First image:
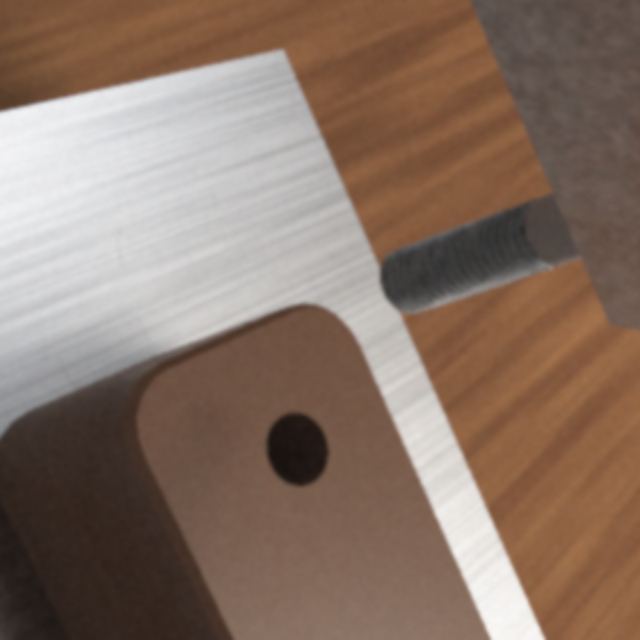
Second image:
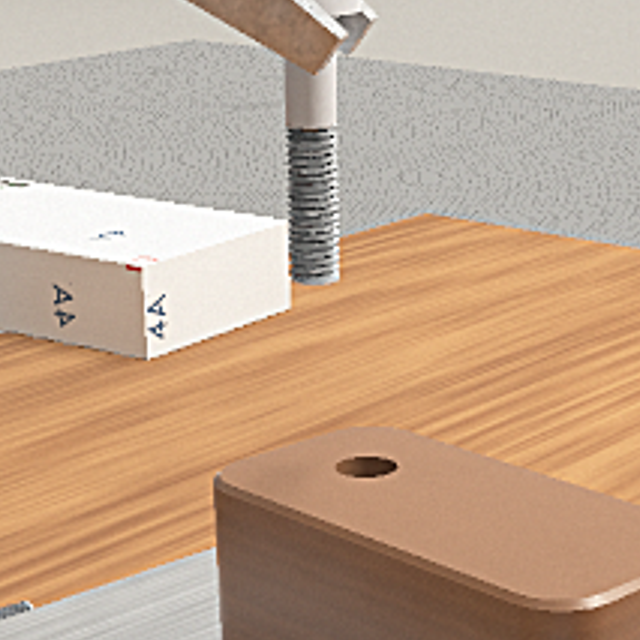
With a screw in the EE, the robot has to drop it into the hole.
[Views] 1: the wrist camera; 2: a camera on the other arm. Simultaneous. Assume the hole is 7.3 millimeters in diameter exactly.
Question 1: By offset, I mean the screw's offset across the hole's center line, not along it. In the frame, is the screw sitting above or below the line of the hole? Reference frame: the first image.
Above
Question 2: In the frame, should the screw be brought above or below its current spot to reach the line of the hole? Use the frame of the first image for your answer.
Below
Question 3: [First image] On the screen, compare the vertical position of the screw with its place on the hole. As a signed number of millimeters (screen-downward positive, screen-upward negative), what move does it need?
+12 mm
